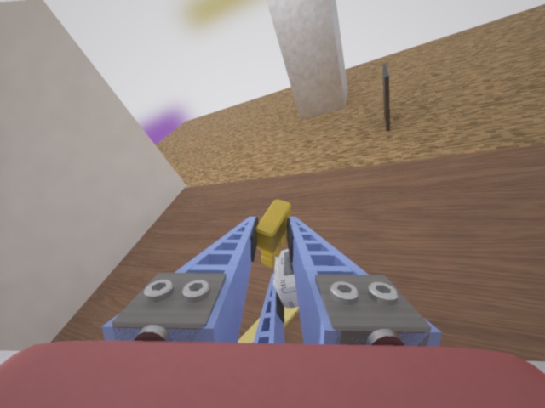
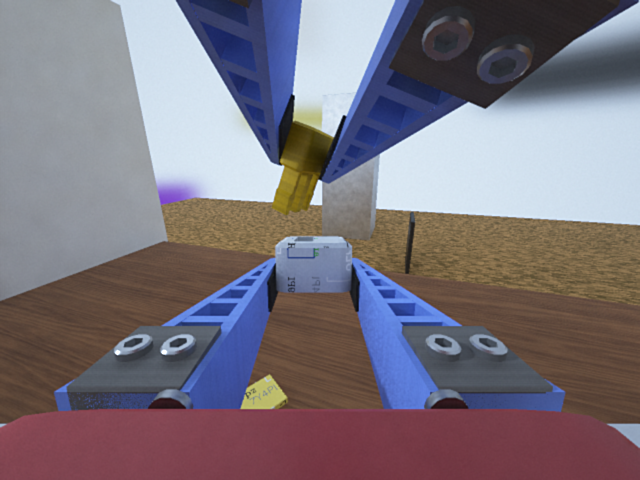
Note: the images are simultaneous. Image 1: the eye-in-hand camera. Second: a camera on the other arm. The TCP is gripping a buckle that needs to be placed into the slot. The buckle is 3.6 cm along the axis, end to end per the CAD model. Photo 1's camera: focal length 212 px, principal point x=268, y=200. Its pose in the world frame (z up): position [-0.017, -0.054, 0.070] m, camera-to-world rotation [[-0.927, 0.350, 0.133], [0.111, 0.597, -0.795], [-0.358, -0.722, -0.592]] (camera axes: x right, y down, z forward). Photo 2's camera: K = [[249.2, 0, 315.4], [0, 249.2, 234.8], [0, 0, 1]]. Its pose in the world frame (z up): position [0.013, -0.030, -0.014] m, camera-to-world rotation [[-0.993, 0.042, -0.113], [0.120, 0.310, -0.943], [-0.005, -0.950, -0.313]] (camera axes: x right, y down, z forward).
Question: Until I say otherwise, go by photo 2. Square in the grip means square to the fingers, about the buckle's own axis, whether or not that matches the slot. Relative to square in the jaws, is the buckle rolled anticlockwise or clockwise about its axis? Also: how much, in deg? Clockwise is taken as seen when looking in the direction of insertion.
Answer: 24° clockwise

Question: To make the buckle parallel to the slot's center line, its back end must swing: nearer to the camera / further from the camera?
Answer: Further

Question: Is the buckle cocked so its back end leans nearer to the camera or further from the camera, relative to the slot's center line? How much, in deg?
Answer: 18° nearer

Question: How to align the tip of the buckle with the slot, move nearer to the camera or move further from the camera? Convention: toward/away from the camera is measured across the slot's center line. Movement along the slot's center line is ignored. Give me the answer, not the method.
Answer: Further

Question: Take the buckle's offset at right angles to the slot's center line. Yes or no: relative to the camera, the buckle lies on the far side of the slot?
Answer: No

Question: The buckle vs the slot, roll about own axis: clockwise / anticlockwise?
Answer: Clockwise

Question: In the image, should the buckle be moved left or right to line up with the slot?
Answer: Right

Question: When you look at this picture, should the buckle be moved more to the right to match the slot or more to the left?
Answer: right

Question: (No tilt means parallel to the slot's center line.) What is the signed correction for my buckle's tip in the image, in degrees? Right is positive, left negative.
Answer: 19°
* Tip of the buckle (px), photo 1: x=274, y=253
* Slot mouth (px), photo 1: x=289, y=262
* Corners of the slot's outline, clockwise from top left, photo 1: x=284, y=252, x=295, y=249, x=296, y=273, x=283, y=276
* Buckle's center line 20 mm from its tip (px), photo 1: x=274, y=233
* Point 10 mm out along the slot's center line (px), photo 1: x=285, y=251
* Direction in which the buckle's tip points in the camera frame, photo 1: [0.01, 0.74, 0.67]
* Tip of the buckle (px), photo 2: x=290, y=209
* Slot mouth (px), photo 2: x=304, y=238
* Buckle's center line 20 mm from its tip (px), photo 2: x=304, y=166
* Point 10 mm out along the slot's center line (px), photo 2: x=304, y=218
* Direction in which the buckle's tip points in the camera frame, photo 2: [-0.34, 0.88, 0.34]
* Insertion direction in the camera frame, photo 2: [0.00, 1.00, 0.07]
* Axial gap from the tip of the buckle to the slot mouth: 14.1 mm
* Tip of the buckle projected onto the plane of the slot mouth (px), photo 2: x=290, y=239
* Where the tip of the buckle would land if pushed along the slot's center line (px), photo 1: x=281, y=268

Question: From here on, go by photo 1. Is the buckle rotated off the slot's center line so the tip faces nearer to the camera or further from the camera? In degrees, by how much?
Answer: 22° further

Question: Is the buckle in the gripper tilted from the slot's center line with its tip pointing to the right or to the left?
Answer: Left
